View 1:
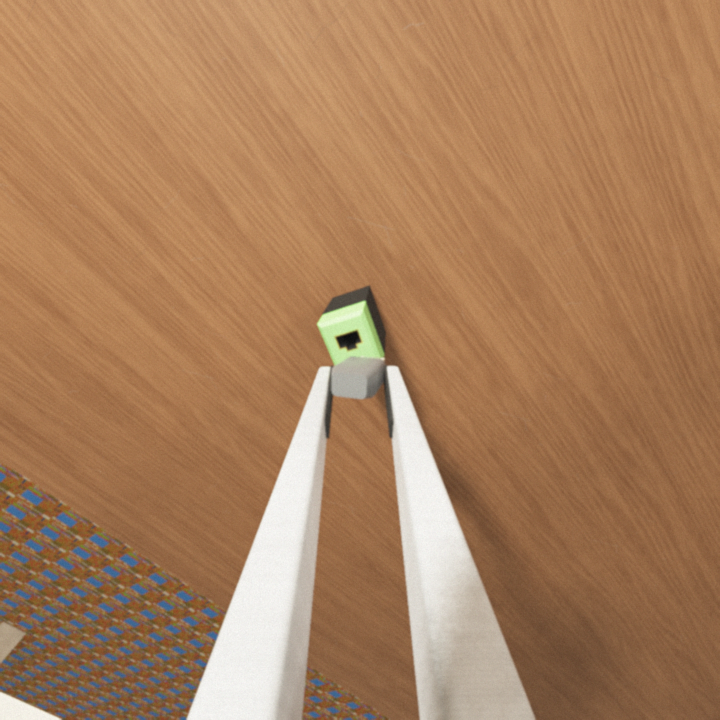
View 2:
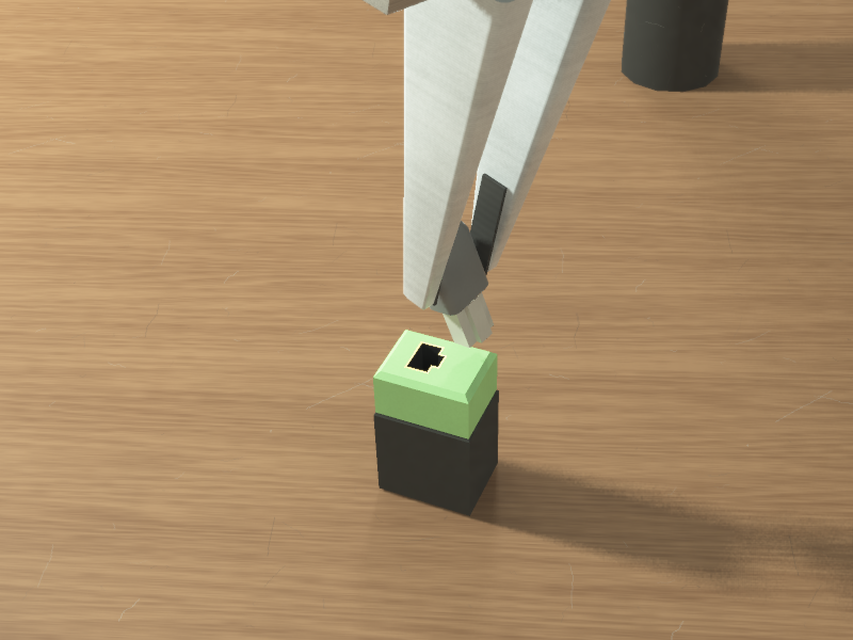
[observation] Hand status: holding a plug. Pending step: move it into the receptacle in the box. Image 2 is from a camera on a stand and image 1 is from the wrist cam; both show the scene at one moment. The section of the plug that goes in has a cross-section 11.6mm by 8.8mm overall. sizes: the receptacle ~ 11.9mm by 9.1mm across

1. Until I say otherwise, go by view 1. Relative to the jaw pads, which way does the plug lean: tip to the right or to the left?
Right

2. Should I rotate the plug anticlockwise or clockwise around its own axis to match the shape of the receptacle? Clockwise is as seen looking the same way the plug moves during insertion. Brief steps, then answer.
Across its tip, its midline runs from [360, 362] to [384, 364]
Matched to the receptacle, that would run from [361, 366] to [383, 360]
So it's rolled about 20° clockwise
Answer: Anticlockwise

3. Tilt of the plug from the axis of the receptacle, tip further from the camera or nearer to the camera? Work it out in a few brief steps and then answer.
Tip at [372, 363]
30 mm back along its center line: [357, 378]
If it were straight, that would be at [368, 396]
The difference has a component of 14.1 px nearer to the camera
At about 2.15 px/mm, that's 14.1 / 2.15 = 6.6 mm
Its back end leans asin(6.6 / 30) = 13° that way, so its tip points further from the camera
Answer: Further

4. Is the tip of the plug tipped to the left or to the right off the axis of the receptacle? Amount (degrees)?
12° right

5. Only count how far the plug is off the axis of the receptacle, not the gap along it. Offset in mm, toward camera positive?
-7.0 mm

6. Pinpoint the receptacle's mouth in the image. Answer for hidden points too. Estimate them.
[348, 339]

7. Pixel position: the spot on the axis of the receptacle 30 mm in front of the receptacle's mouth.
[339, 366]

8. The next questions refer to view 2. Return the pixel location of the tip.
[474, 334]

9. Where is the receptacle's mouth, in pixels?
[424, 357]

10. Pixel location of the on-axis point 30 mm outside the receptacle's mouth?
[421, 280]

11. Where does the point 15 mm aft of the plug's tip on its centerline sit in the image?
[459, 296]

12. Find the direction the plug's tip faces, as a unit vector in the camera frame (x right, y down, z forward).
[0.32, 0.76, 0.56]

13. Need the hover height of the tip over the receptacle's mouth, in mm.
6.7

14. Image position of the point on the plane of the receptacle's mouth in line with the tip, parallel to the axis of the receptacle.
[474, 351]

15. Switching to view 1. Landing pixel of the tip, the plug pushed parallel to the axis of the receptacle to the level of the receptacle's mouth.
[373, 357]

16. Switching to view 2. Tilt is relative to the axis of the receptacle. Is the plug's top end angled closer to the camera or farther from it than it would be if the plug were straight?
It's angled farther from the camera.

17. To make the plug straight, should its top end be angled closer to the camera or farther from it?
It should be angled closer to the camera.

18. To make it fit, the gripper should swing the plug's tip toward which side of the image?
Left

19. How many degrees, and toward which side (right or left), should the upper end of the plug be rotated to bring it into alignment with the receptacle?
17° to the right
